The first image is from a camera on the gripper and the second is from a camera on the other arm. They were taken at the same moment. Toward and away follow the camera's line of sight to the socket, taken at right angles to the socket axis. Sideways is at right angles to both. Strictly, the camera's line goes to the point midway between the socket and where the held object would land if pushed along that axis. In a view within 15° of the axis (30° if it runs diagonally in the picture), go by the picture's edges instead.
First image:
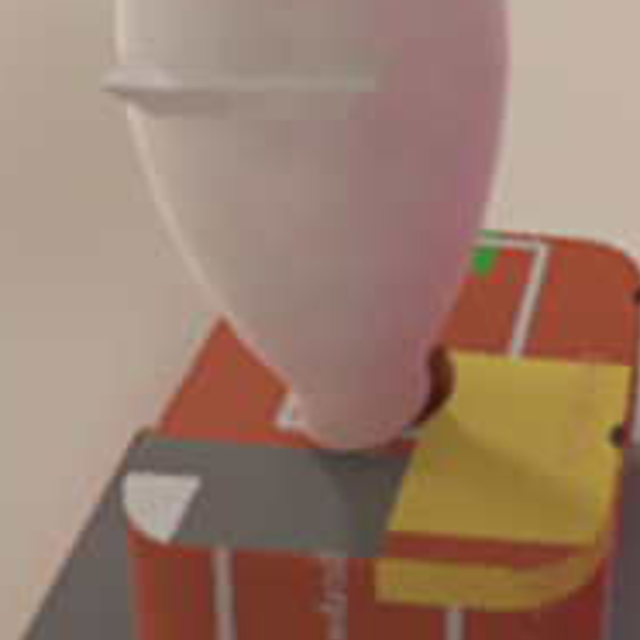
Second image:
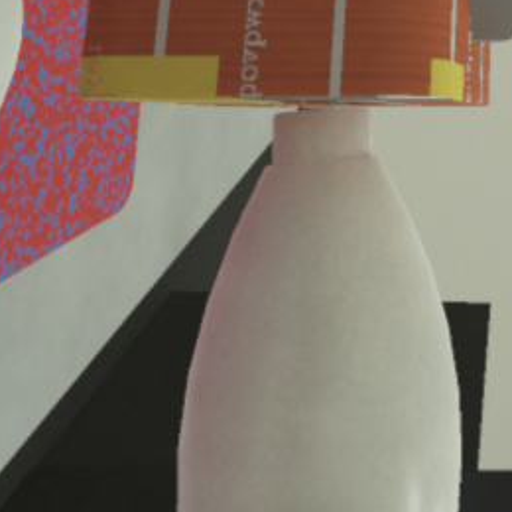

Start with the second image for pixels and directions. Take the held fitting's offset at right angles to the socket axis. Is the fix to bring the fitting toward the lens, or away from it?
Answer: Away from the lens, 4 mm.
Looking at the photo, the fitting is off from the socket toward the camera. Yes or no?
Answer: Yes
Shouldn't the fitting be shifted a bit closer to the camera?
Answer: No
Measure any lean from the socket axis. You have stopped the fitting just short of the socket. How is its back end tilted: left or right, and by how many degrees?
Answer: Right, 4.5°
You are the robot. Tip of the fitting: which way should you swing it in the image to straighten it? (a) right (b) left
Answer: a
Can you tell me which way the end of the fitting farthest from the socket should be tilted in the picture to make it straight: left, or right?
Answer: Left
